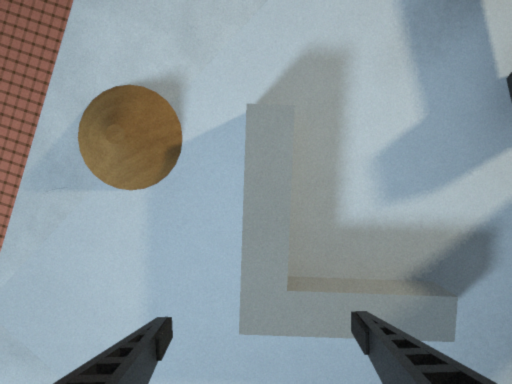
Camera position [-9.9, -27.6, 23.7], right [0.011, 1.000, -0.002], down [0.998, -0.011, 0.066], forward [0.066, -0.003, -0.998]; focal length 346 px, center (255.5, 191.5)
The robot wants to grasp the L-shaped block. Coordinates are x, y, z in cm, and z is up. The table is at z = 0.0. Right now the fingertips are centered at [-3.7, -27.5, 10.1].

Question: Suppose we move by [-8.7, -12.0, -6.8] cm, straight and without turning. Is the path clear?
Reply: Yes

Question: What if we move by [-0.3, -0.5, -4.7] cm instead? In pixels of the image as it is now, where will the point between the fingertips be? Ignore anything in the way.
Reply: [250, 279]

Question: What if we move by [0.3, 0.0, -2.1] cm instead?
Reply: [261, 310]
